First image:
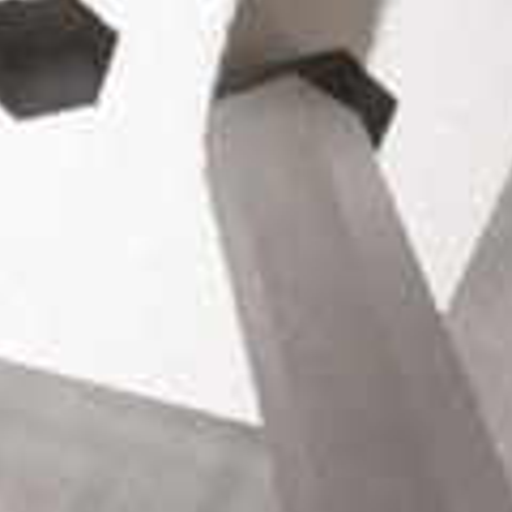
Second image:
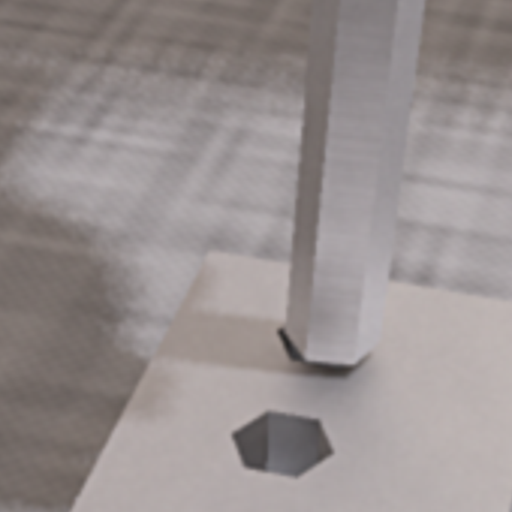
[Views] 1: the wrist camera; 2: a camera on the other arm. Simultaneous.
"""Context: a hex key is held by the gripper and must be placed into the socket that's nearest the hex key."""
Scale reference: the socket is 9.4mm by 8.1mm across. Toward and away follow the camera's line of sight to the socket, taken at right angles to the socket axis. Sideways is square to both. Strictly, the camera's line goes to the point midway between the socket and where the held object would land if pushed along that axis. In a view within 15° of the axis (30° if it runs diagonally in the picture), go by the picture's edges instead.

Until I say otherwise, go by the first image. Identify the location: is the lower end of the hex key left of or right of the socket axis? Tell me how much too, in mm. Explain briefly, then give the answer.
Tip at [278, 139], socket at [313, 120]
Gap along the axis ≈ 1.4 mm
Pushed straight in, it lands at [273, 128]
Its miss has a component of 39.7 px left
Scale that way ≈ 18.65 px/mm
Offset = 39.7 / 18.65 = 2.1 mm
Final answer: 2.1 mm left
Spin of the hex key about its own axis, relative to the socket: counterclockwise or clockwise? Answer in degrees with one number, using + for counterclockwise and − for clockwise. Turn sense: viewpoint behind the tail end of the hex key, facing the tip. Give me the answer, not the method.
+10
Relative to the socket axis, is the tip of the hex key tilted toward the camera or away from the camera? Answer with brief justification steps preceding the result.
Tip at [278, 139]
30 mm back along its center line: [385, 476]
If it were straight, that would be at [399, 452]
The difference has a component of 20.7 px away from the camera
At about 20.28 px/mm, that's 20.7 / 20.28 = 1.0 mm
Its tail end leans asin(1.0 / 30) = 2° that way, so its tip points toward the camera
Final answer: toward
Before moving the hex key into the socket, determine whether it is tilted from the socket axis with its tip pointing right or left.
right
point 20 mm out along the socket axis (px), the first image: [392, 301]
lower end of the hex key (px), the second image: [331, 340]
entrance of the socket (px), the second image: [324, 339]
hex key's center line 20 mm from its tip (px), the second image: [352, 155]
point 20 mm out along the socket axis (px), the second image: [333, 154]
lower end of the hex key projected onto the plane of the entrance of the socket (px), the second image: [331, 352]
